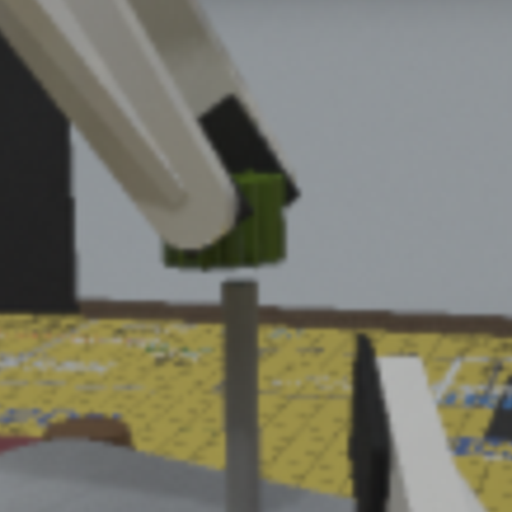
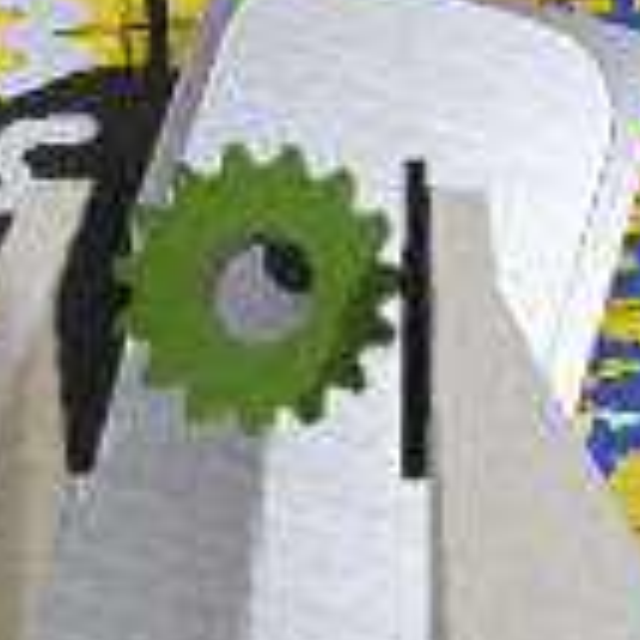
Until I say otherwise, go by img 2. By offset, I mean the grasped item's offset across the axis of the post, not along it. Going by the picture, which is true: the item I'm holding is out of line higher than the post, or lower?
lower
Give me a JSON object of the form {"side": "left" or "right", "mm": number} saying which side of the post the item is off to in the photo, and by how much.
{"side": "left", "mm": 2.3}
